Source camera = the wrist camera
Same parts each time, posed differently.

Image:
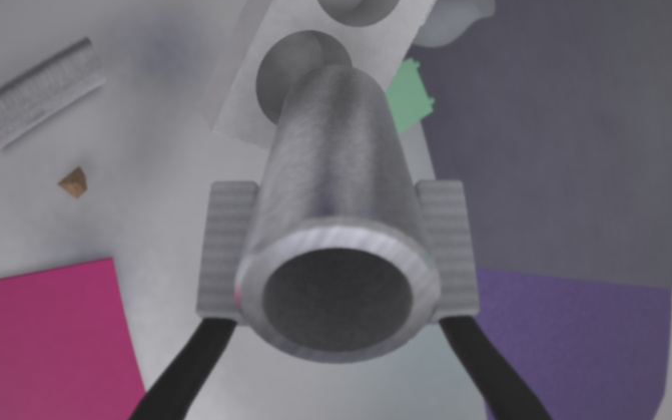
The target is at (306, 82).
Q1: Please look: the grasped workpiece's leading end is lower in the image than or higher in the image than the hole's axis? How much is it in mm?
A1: 5.4 mm lower
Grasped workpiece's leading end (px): (336, 116)
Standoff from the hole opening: 15.4 mm

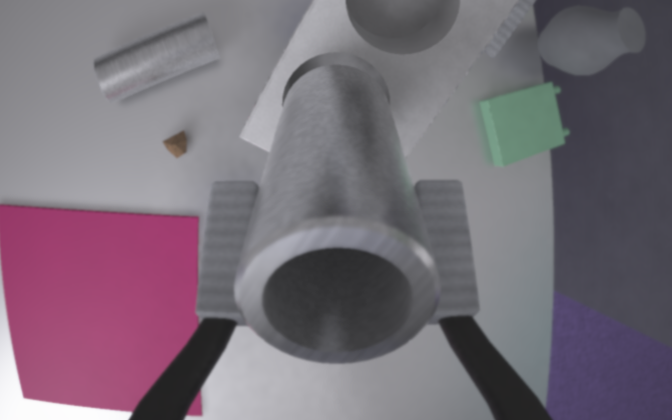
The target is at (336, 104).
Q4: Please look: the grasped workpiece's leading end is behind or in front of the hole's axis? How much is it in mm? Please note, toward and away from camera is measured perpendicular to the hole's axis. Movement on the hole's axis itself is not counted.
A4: 0.0 mm
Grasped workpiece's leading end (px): (336, 116)
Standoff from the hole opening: 8.4 mm

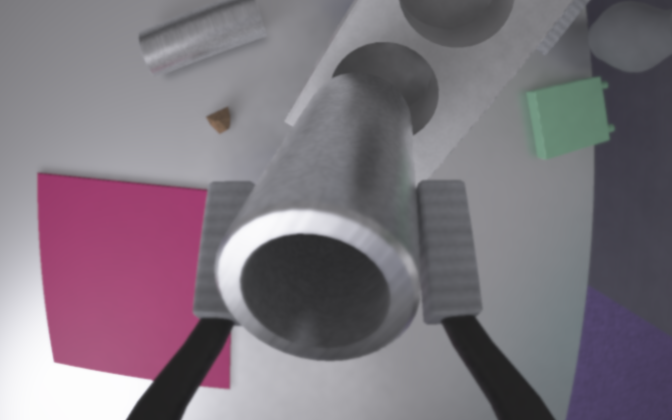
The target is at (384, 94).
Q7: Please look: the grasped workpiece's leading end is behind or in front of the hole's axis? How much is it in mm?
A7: 5.2 mm behind
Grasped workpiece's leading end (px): (358, 124)
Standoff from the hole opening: 8.8 mm

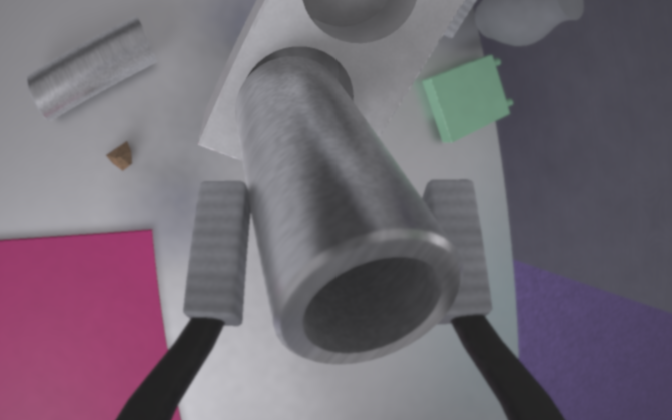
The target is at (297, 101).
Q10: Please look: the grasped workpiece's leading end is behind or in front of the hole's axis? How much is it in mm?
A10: 0.5 mm in front
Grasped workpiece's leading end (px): (289, 108)
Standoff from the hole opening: 4.6 mm

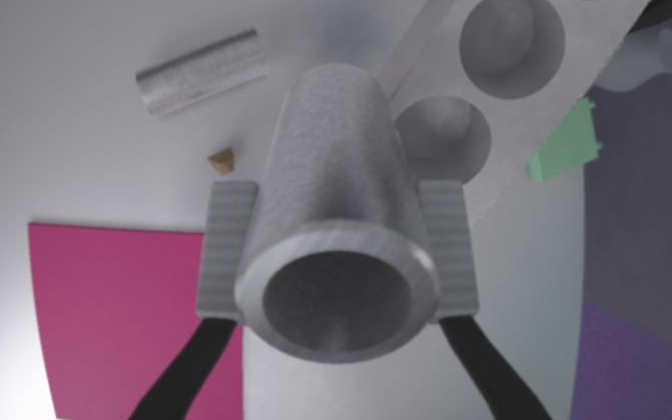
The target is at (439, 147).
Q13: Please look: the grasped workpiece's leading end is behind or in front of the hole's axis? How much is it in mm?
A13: 16.5 mm in front
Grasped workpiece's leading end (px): (336, 114)
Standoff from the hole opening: 0.1 mm

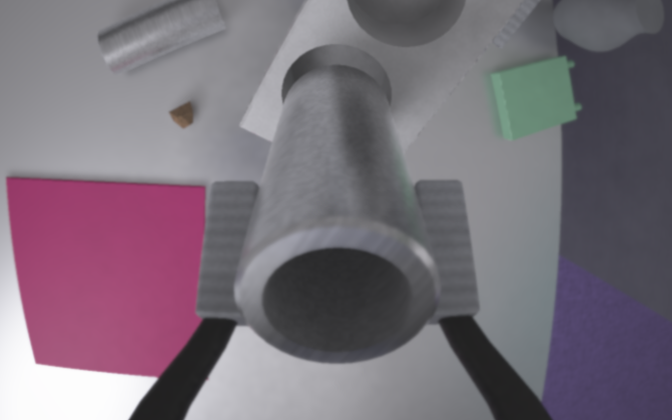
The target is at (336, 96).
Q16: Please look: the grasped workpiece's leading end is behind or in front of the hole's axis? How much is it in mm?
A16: 2.1 mm behind
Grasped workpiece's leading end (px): (336, 116)
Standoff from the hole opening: 7.4 mm

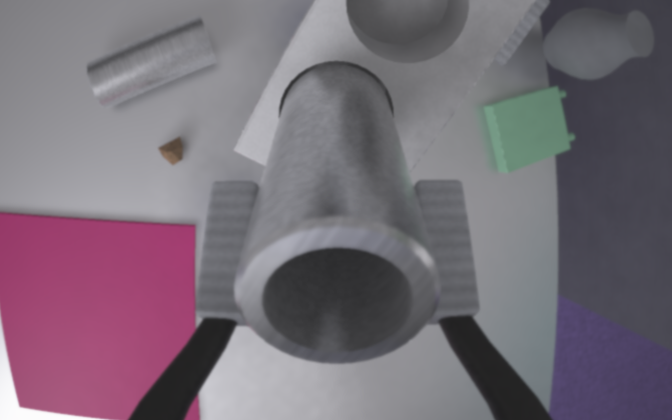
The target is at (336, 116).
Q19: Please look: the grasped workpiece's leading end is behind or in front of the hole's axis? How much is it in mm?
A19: 0.1 mm in front
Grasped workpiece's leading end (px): (336, 116)
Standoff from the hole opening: 0.2 mm

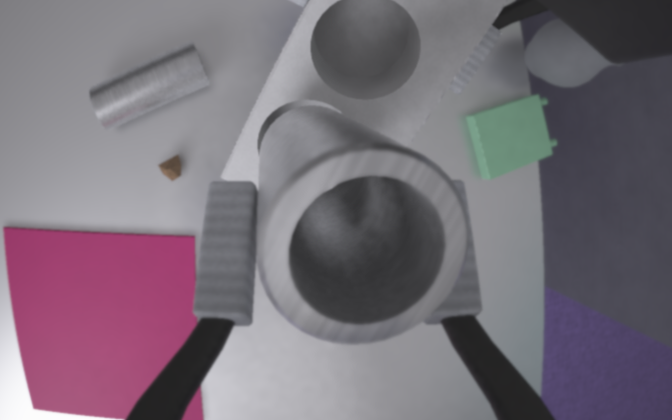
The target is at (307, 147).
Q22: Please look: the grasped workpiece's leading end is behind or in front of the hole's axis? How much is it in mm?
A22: 3.8 mm in front
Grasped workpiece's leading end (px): (311, 157)
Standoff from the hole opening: 13.5 mm
